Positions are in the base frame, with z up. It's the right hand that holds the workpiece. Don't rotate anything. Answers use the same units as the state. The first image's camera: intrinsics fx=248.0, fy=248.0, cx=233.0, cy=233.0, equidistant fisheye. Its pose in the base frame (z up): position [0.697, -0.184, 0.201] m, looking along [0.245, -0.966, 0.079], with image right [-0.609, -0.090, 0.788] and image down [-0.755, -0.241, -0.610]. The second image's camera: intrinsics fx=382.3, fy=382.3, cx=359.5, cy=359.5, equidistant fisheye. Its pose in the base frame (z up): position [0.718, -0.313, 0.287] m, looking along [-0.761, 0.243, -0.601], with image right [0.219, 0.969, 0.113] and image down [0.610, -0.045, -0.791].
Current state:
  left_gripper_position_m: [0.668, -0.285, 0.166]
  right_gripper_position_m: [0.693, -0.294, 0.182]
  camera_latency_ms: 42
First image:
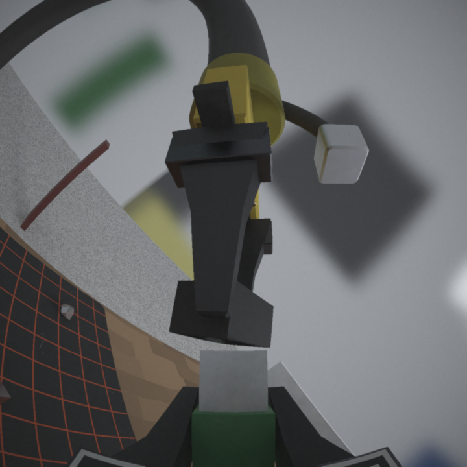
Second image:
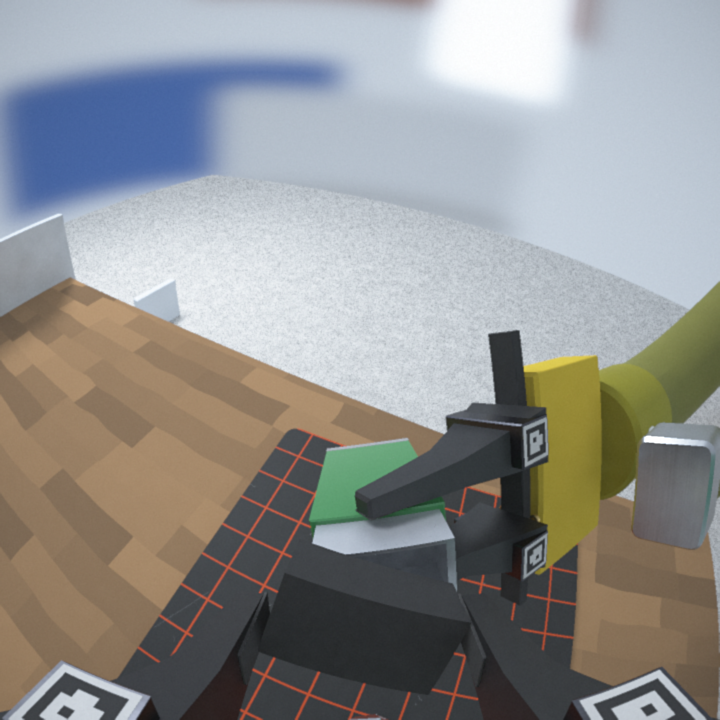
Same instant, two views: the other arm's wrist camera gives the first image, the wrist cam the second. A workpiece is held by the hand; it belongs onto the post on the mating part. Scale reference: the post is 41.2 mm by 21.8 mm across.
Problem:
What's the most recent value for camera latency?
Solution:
42 ms
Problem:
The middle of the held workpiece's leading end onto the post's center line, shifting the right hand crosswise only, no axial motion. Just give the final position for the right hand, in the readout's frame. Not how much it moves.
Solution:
[0.692, -0.287, 0.186]
